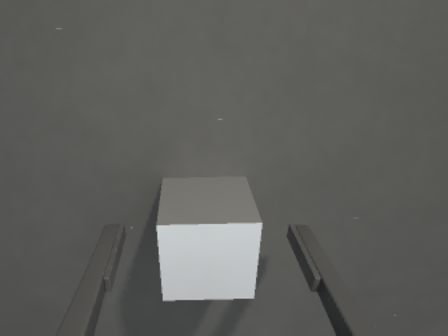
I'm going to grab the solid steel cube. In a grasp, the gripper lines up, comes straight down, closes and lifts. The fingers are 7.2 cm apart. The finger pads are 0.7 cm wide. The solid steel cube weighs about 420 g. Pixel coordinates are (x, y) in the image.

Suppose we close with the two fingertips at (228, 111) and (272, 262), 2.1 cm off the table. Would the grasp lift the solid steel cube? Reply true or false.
false
